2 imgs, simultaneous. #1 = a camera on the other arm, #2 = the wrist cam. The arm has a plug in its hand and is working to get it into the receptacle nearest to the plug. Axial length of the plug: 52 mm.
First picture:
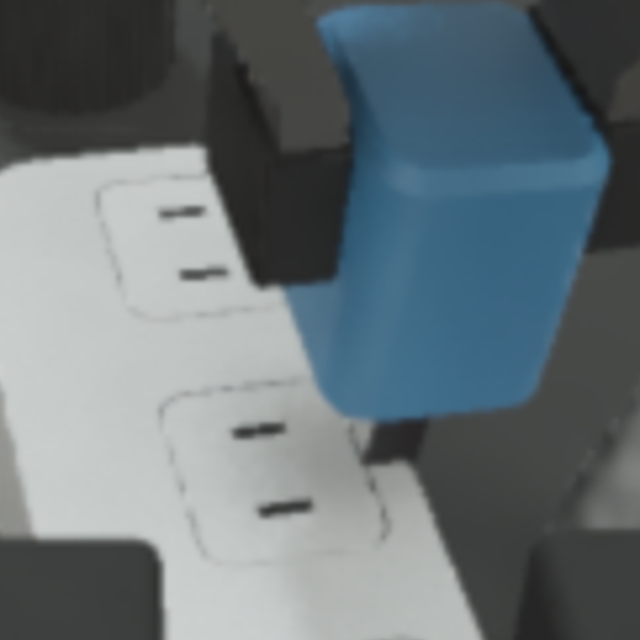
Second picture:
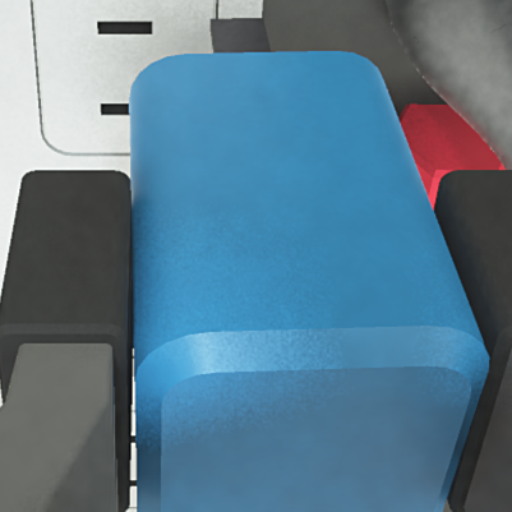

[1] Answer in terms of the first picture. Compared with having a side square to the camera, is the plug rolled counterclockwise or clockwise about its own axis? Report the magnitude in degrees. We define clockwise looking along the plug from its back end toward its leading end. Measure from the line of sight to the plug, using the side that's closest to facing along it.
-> counterclockwise, 28°
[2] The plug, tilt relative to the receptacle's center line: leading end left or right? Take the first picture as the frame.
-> left
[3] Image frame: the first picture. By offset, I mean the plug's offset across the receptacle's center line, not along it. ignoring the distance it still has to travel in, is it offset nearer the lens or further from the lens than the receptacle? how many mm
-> further from the lens, 8 mm
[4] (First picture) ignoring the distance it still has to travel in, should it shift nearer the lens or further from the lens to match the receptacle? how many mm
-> nearer the lens, 8 mm
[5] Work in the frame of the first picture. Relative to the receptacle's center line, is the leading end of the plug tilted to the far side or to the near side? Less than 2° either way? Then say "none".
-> none
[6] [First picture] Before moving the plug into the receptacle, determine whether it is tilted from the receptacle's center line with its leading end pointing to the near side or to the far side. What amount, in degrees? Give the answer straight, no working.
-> far side, 1°
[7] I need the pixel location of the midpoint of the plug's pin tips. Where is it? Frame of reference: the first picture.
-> (374, 421)
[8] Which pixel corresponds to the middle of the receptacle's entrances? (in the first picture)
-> (271, 468)
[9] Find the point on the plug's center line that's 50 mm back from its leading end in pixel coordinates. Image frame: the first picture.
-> (457, 99)
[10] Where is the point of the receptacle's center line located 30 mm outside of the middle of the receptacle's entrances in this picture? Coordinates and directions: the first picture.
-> (298, 282)
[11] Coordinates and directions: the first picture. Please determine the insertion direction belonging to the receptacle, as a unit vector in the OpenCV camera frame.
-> [-0.03, 0.76, 0.65]
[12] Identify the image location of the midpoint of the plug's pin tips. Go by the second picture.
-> (233, 63)
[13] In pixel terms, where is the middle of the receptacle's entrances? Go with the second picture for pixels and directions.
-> (125, 69)
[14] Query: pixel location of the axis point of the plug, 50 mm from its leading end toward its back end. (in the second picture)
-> (299, 445)
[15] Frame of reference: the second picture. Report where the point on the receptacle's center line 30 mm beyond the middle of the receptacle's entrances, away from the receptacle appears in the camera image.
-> (117, 241)
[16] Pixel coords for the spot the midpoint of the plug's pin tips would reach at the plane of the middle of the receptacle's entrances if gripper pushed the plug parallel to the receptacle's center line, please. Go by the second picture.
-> (232, 51)
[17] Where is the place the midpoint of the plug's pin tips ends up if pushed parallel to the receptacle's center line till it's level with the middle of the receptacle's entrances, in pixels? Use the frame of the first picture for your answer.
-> (371, 437)
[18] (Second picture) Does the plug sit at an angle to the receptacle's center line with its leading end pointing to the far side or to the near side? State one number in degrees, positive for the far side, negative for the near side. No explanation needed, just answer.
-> -3
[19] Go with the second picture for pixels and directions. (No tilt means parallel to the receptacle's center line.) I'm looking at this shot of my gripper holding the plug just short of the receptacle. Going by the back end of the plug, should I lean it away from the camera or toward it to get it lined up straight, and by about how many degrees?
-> Toward the camera, 3°
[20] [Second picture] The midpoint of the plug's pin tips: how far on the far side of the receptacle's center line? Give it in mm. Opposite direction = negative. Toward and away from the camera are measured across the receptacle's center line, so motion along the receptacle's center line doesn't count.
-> -2
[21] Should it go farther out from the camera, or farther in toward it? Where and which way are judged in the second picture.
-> Farther out from the camera, 2 mm.
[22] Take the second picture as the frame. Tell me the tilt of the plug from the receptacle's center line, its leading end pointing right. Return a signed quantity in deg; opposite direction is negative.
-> -2
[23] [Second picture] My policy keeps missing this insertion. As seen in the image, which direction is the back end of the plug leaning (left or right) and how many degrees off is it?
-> Right, 2 degrees
